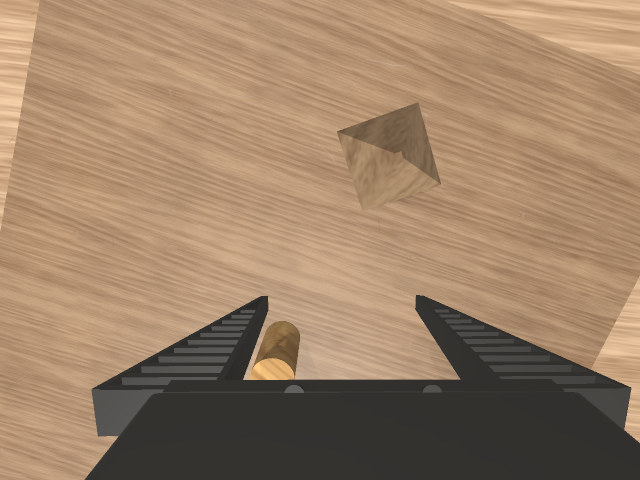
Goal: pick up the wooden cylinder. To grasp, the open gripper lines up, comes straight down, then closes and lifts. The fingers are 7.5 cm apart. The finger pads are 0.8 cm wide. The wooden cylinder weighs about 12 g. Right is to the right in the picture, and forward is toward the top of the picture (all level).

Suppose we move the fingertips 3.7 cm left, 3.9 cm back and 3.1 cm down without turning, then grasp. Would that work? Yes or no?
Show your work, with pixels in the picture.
Open fingertips: (218, 344) and (339, 344)
Their height above the table: 1.3 cm
Way in: clear.
The fingers overlap it by 3.4 cm from their tips.
Width at the pads: 2.2 cm
Once gripped, the pads press on it head-on.
Weight: about 12 g
Center of mass: (277, 355), 0.2 cm horizontally from the middle of where it's gripped
The pads can hold that.
Answer: Yes
